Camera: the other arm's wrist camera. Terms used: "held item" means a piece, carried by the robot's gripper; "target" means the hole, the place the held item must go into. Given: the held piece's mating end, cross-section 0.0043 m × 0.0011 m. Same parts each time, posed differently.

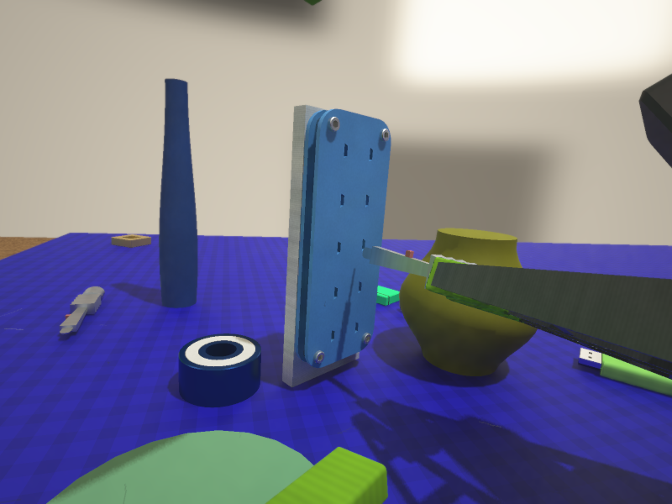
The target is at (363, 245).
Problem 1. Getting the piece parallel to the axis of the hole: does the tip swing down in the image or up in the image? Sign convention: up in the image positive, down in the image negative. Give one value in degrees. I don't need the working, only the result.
-2
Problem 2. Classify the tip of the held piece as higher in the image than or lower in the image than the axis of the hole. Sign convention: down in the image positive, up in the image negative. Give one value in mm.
+2.7

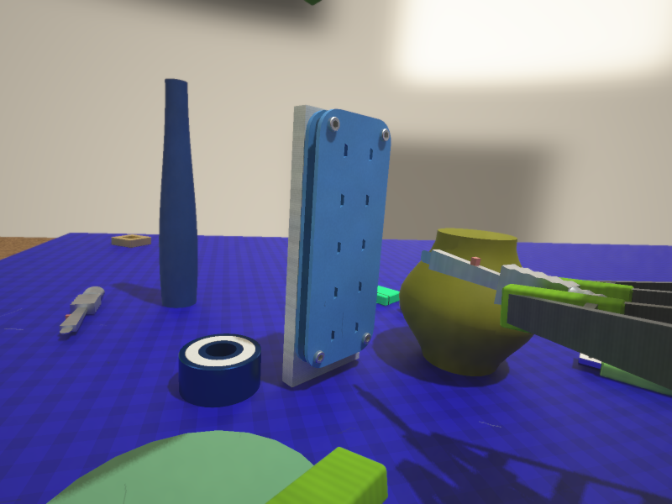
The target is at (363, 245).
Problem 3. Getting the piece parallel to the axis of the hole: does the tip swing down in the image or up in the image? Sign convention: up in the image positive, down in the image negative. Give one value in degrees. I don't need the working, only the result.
-5
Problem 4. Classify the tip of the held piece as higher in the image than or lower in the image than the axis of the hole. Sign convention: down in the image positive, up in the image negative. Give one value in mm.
-1.1

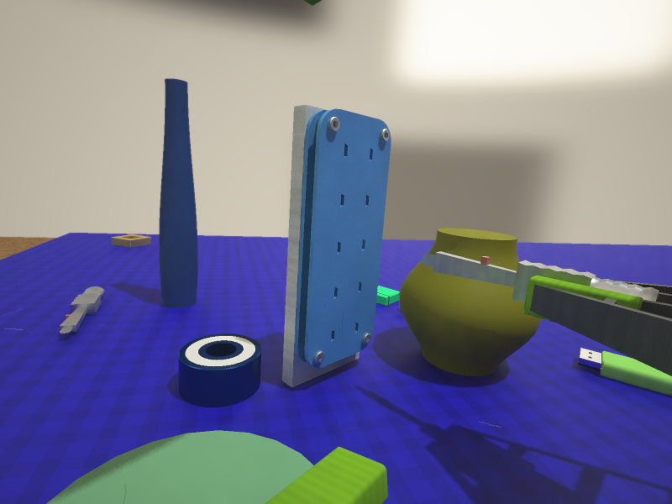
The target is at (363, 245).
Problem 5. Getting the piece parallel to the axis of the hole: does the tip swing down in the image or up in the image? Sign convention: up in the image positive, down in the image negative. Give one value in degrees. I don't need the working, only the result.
0
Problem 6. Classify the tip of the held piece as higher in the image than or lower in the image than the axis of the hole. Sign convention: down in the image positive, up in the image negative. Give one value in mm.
0.0

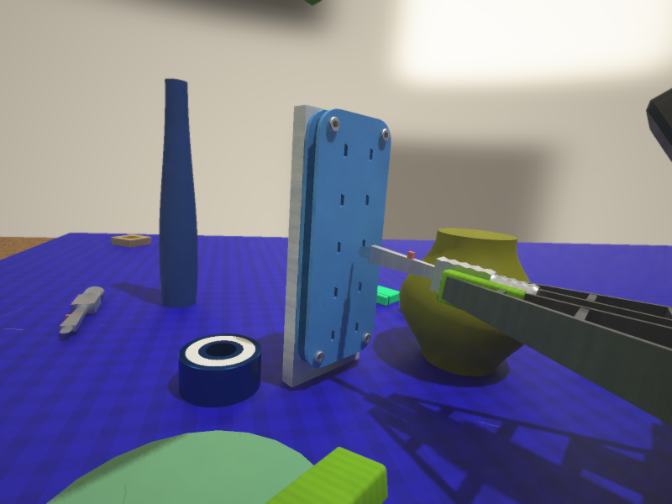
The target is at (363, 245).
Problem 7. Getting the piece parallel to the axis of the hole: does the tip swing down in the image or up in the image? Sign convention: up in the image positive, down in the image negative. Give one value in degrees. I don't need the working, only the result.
-3
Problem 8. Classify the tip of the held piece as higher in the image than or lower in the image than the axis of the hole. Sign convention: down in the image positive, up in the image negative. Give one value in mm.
+2.4

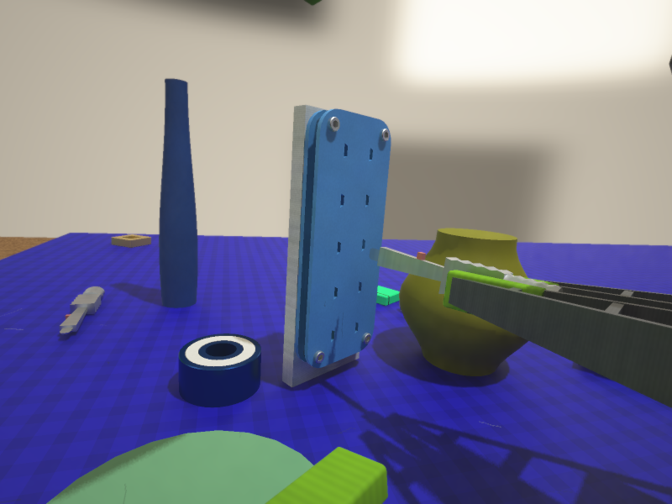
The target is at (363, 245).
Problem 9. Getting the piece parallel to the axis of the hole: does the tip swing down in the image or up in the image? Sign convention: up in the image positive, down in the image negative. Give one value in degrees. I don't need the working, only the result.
-2
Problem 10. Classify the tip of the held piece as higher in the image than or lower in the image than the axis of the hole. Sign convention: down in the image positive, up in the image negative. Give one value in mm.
+2.4

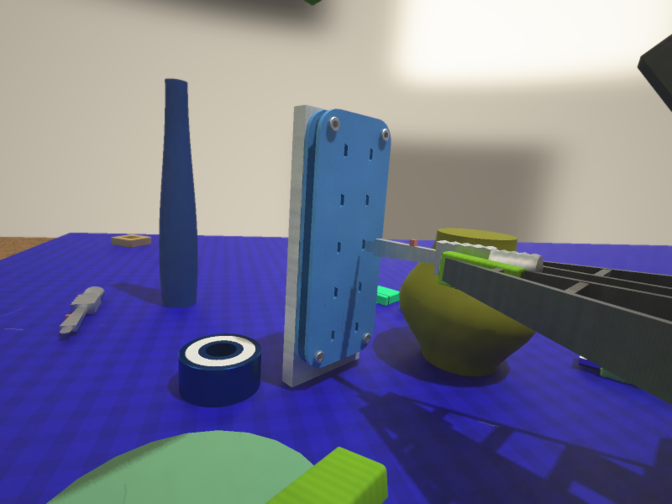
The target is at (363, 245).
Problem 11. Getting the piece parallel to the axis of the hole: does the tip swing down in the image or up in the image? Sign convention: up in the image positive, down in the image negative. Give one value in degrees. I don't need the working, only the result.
+3

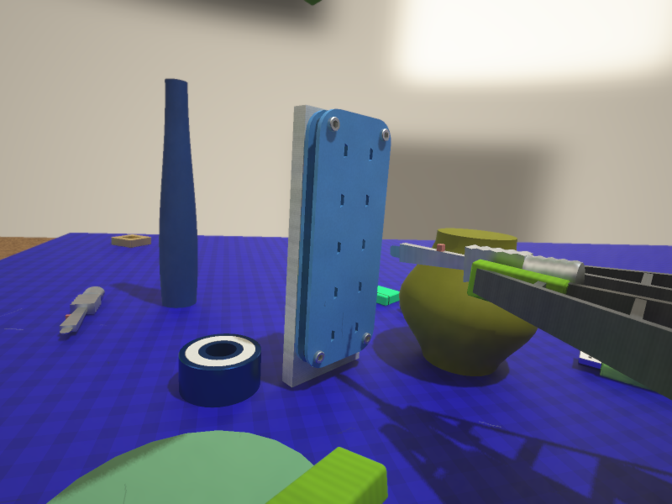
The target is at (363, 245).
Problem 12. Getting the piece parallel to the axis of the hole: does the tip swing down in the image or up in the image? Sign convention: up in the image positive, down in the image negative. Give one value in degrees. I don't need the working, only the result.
+3
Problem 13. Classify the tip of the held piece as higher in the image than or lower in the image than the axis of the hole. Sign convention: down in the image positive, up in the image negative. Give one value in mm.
-0.3

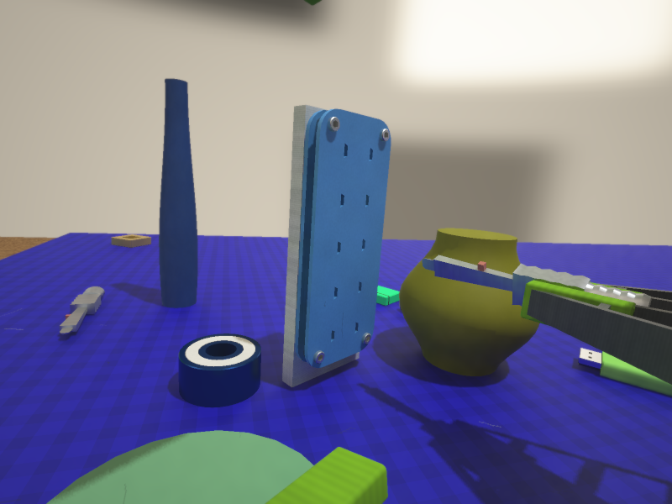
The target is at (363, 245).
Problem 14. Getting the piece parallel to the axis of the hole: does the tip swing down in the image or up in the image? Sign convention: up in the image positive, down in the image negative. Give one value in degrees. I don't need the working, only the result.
0
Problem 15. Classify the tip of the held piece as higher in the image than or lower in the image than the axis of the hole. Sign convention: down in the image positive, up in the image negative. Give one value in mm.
+1.4
